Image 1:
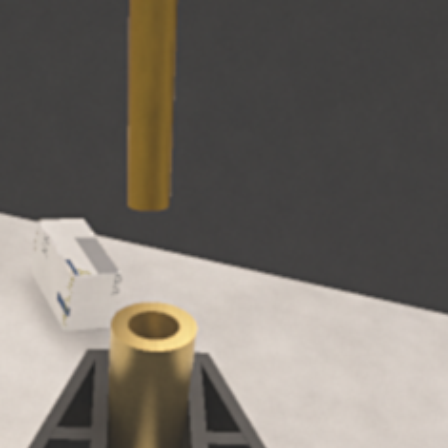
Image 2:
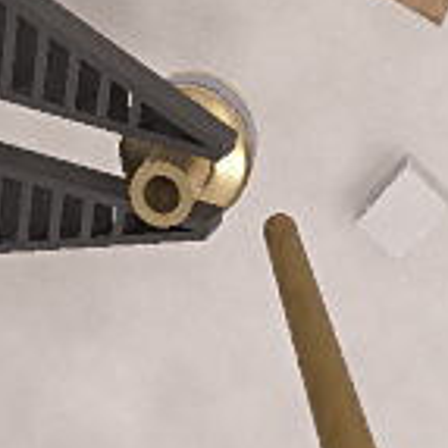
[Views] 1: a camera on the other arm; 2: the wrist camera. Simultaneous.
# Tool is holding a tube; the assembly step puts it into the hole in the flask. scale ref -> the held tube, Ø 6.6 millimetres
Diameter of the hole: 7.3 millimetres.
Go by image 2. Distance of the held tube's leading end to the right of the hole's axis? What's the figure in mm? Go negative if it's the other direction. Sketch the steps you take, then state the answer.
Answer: Tip at [280, 230], hole at [161, 194]
Gap along the axis ≈ 6.6 mm
Pushed straight in, it lands at [282, 222]
Its miss has a component of 119.1 px to the right
Scale that way ≈ 5.17 px/mm
Offset = 119.1 / 5.17 = 23.0 mm
=> 23.0
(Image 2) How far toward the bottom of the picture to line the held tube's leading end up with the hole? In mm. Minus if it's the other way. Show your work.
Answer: Tip at [280, 230], hole at [161, 194]
Gap along the axis ≈ 6.6 mm
Pushed straight in, it lands at [282, 222]
Its miss has a component of 27.1 px toward the bottom of the picture
Scale that way ≈ 5.36 px/mm
Offset = 27.1 / 5.36 = 5.1 mm
=> -5.1
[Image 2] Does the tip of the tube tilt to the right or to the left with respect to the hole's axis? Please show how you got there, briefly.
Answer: Tip at [280, 230]
50 mm back along its center line: [305, 312]
If it were straight, that would be at [259, 313]
The difference has a component of 46.2 px to the right
At about 6.37 px/mm, that's 46.2 / 6.37 = 7.3 mm
Its rear end leans asin(7.3 / 50) = 8° that way, so its tip points to the left
=> left
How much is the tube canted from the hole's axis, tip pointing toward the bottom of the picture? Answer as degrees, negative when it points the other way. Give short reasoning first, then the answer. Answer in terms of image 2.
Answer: Tip at [280, 230]
50 mm back along its center line: [305, 312]
If it were straight, that would be at [259, 313]
The difference has a component of 0.6 px toward the bottom of the picture
At about 6.3 px/mm, that's 0.6 / 6.3 = 0.1 mm
Its rear end leans asin(0.1 / 50) = 0° that way
=> 0
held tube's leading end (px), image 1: [148, 204]
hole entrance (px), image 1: [153, 325]
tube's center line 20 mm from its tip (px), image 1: [152, 63]
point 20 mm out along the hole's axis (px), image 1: [164, 187]
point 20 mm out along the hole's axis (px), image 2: [145, 221]
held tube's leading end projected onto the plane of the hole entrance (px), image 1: [146, 242]
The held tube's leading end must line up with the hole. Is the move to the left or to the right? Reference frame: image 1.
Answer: right
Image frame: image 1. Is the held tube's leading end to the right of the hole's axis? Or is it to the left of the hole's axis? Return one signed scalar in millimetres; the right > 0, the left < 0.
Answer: -2.0
